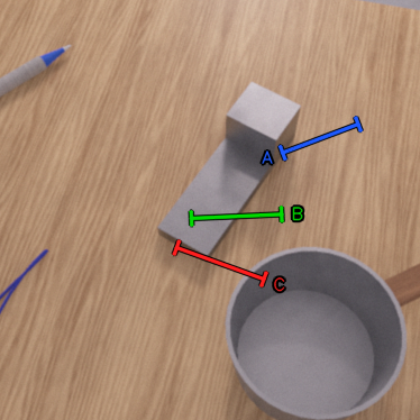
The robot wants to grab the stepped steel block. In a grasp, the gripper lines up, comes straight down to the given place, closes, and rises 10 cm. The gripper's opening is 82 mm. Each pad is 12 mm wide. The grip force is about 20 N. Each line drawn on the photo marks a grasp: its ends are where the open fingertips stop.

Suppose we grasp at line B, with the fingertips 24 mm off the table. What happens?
The fingers miss it, and close on air.
